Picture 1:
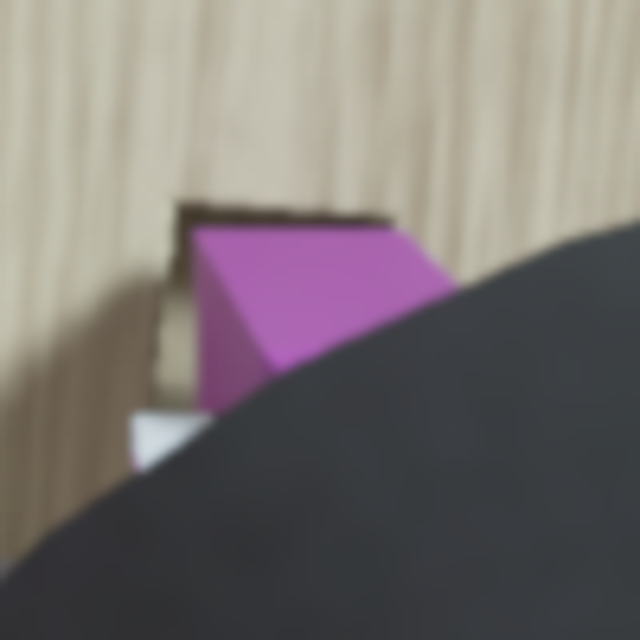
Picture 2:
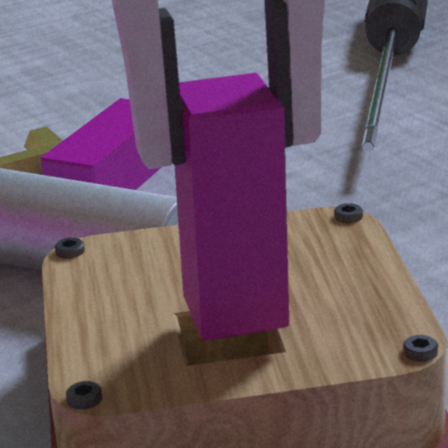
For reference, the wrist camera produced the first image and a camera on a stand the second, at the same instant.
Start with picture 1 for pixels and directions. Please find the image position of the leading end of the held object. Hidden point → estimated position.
[296, 331]
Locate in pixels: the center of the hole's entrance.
[271, 320]
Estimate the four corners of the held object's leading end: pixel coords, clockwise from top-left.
[203, 239], [392, 237], [389, 423], [202, 424]
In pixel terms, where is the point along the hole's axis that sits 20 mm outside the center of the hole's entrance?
[306, 382]
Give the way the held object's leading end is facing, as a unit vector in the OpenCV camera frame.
[-0.02, -0.11, 0.99]
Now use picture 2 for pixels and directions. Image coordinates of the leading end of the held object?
[235, 313]
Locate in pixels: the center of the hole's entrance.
[228, 332]
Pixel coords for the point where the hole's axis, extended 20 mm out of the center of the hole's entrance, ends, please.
[221, 228]
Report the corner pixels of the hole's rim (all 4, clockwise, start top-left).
[176, 314], [265, 302], [282, 350], [188, 363]
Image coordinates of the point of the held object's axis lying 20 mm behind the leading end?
[230, 208]
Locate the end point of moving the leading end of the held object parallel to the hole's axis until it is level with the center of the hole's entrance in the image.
[236, 331]
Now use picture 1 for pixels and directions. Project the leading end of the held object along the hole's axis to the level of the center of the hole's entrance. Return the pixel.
[291, 321]
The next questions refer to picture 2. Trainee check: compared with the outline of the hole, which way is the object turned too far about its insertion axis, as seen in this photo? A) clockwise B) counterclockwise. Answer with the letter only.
B
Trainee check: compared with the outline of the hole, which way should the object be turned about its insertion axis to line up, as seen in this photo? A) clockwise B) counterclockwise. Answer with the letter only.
A
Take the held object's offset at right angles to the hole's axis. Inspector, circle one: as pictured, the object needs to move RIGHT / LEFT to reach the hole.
Left
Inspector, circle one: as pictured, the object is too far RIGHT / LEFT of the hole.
Right
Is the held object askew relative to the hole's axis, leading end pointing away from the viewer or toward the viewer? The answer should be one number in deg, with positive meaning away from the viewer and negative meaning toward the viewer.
0
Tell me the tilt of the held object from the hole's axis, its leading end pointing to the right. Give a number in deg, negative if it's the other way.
-1
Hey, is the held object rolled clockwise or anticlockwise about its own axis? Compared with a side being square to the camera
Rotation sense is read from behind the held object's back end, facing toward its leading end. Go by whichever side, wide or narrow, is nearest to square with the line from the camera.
anticlockwise
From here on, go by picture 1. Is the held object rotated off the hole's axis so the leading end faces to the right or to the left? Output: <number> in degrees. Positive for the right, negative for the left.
-1
